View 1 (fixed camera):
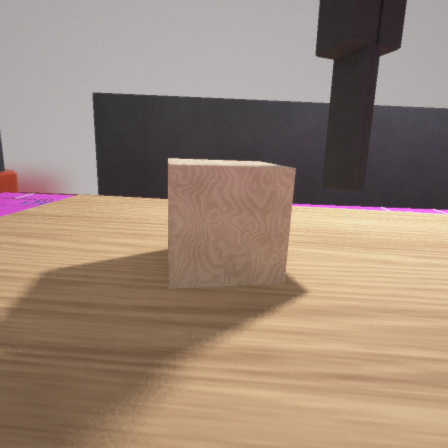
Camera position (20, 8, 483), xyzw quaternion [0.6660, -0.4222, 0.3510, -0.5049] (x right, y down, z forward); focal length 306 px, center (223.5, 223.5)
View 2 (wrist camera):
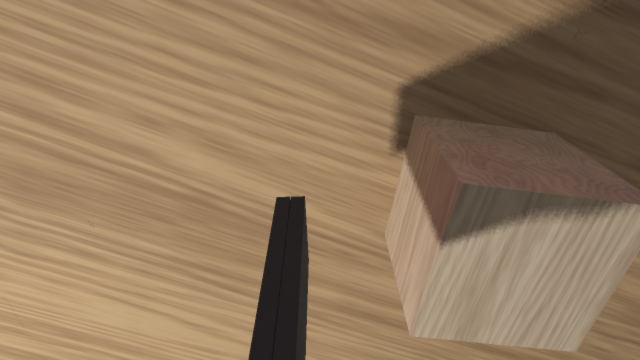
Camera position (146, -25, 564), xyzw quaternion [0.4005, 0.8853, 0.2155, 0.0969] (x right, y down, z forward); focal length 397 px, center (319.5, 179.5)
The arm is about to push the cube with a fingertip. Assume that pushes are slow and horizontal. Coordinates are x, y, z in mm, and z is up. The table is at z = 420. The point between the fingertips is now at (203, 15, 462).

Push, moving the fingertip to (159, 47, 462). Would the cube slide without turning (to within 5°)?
No

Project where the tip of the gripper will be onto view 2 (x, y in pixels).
(476, 193)

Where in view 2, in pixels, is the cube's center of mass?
(489, 224)
